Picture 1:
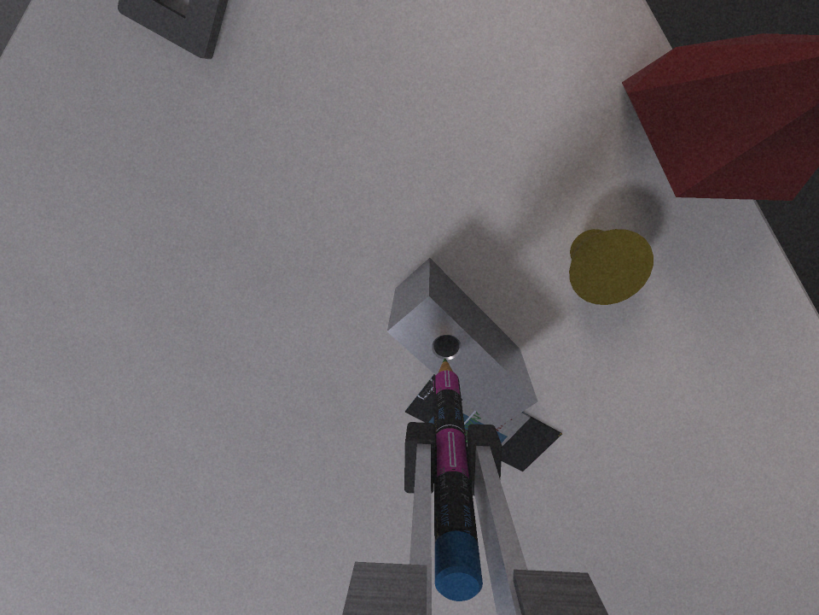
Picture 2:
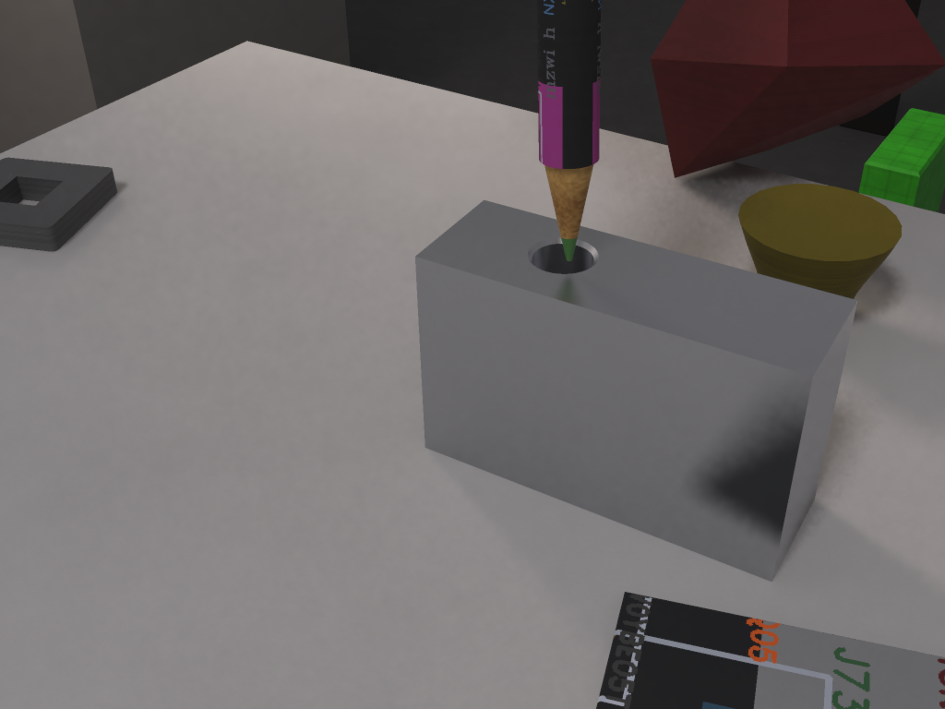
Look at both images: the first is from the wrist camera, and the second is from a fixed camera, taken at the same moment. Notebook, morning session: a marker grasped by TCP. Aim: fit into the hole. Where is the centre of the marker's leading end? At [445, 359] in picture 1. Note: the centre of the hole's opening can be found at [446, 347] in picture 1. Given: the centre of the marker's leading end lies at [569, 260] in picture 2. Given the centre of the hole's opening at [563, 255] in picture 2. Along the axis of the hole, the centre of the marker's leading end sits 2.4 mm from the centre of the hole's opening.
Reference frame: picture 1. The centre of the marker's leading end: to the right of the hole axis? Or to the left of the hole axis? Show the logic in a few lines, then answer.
Leading end at [445, 359], hole at [446, 347]
Gap along the axis ≈ 2.4 mm
Pushed straight in, it lands at [444, 356]
Its miss has a component of 2.2 px left
Scale that way ≈ 1.86 px/mm
Offset = 2.2 / 1.86 = 1.2 mm
Answer: Left

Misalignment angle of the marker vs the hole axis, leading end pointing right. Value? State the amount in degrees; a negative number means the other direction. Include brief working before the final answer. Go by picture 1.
Leading end at [445, 359]
50 mm back along its center line: [448, 413]
If it were straight, that would be at [447, 424]
The difference has a component of 0.9 px right
At about 2.34 px/mm, that's 0.9 / 2.34 = 0.4 mm
Its tail end leans asin(0.4 / 50) = 0° that way
Answer: 0

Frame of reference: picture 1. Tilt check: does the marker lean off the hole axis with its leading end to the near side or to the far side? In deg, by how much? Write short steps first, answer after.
If it were straight, the marker would be seen about 34° from end-on
It's seen about 27° from end-on
Its tail end leans 34 - 27 = 7° to the near side, so its leading end points to the far side
Answer: Far side, 7 deg

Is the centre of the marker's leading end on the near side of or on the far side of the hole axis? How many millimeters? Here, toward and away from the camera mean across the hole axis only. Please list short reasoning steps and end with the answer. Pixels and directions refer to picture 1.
Picture 1: leading end at [445, 359], hole at [446, 347]
Picture 2: leading end at [569, 260], hole at [563, 255]
Let g be the gap along the axis, d the offset away from picture 1's camera, and s the offset to the right in picture 1
s ≈ -1.2 mm
In picture 1 it looks 6.4 mm out along the axis: 0.53 g + 0.85 d = 6.4
In picture 2 it looks -1.0 mm out along the axis: 0.86 g - 0.47 d + 0.21 s = -1.0
Solving: g = 2.4 mm, d = 6.0 mm
Answer: Far side, 6.0 mm
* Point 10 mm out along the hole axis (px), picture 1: [447, 357]
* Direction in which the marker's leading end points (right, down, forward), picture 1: [0.05, -0.35, 0.94]
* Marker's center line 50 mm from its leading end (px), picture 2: [568, 27]
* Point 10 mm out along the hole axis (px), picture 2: [564, 215]
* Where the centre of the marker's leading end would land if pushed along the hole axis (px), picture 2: [568, 269]
